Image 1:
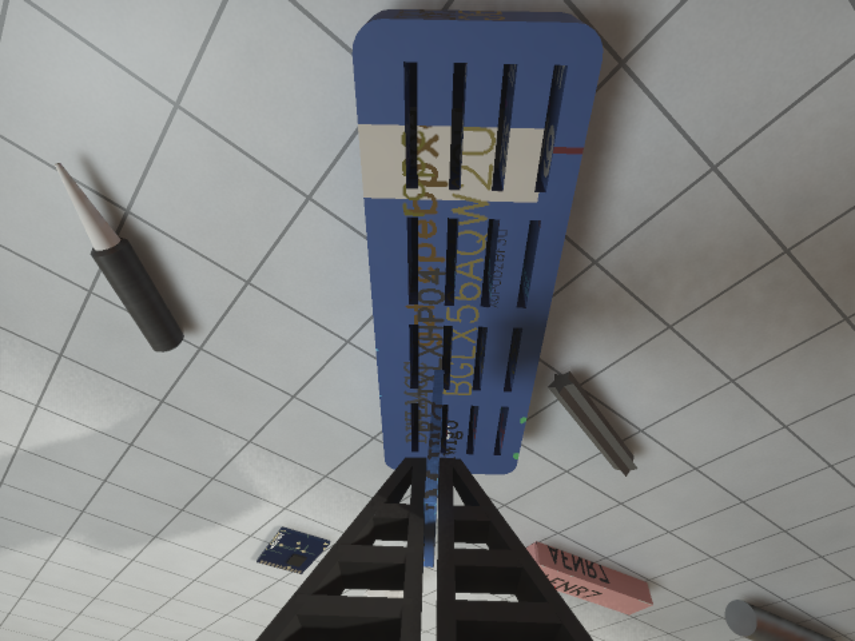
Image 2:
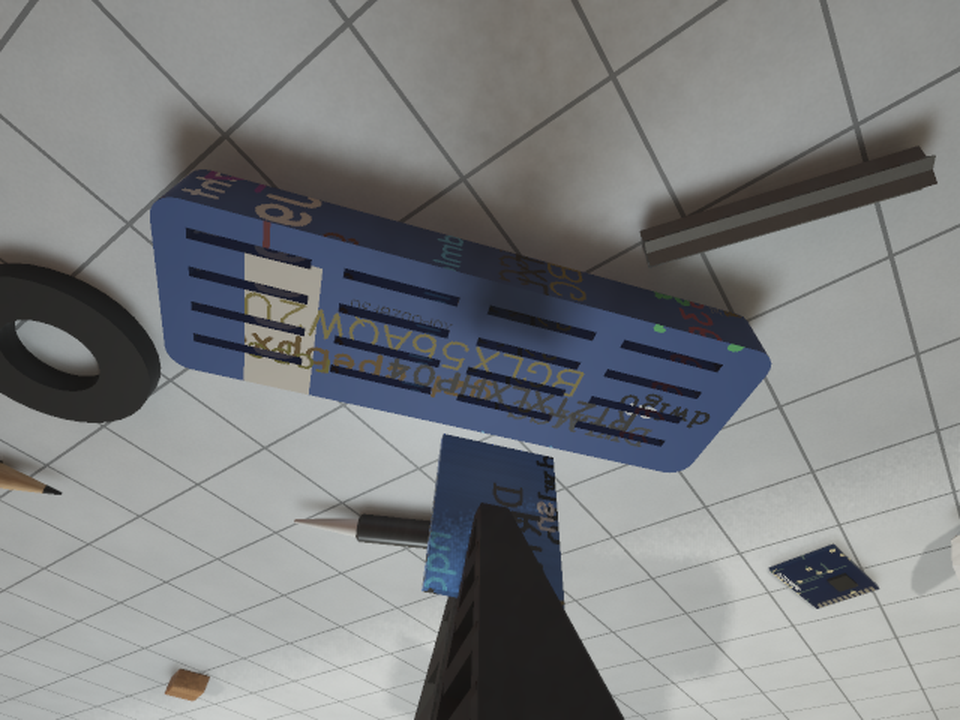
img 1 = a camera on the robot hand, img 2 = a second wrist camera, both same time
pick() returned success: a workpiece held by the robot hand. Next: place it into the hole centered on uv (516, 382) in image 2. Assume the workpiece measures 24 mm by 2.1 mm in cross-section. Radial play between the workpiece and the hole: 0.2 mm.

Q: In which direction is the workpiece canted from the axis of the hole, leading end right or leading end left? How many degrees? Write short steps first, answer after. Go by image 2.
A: Leading end at [497, 448]
10 mm back along its center line: [496, 488]
If it were straight, that would be at [497, 487]
The difference has a component of 0.5 px left
At about 5.12 px/mm, that's 0.5 / 5.12 = 0.1 mm
Its tail end leans asin(0.1 / 10) = 1° that way, so its leading end points right
Answer: right, 1°
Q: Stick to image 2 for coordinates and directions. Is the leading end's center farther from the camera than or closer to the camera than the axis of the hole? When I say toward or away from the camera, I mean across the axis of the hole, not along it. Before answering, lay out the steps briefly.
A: Image 2: leading end at [497, 448], hole at [516, 382]
Image 1: leading end at [438, 405], hole at [446, 359]
Let g be the gap along the axis, d the offset away from image 2's camera, and s the offset to the right in image 2
s ≈ -4.2 mm
In image 2 it looks 13.7 mm out along the axis: 0.68 g + 0.74 d + 0.02 s = 13.7
In image 1 it looks -1.9 mm across the axis (right is positive): -0.96 d + 0.29 s = -1.9
Solving: g = 19.5 mm, d = 0.7 mm
Answer: farther
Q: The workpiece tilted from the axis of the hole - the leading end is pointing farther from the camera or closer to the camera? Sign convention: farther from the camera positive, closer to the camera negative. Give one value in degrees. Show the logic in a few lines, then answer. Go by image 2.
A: If it were straight, the workpiece would be seen about 49° from end-on
It's seen about 51° from end-on
Its tail end leans 51 - 49 = 2° farther from the camera, so its leading end points closer to the camera
Answer: -2
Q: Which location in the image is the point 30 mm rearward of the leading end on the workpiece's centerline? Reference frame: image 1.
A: [430, 527]
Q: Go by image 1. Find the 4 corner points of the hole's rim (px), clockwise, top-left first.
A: [443, 325], [453, 325], [449, 389], [441, 389]
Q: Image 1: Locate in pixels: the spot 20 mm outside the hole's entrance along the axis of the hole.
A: [445, 416]
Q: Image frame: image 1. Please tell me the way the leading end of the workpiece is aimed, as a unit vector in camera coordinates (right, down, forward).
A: [0.06, -0.61, 0.79]
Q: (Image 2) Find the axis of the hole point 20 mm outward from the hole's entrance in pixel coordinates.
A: [518, 447]
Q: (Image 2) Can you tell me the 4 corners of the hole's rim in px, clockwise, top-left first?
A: [468, 366], [566, 389], [562, 396], [465, 374]
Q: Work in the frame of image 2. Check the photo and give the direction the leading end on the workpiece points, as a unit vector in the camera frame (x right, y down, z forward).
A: [0.04, -0.64, 0.77]
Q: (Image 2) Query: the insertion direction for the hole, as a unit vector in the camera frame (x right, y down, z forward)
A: [0.03, -0.63, 0.78]
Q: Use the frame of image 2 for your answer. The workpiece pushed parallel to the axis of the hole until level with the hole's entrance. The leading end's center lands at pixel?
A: [498, 384]
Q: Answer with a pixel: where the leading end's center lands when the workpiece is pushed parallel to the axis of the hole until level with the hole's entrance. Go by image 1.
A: [440, 349]
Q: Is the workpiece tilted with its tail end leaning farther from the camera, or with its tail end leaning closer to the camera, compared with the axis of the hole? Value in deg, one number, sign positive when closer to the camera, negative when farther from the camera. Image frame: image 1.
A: 0
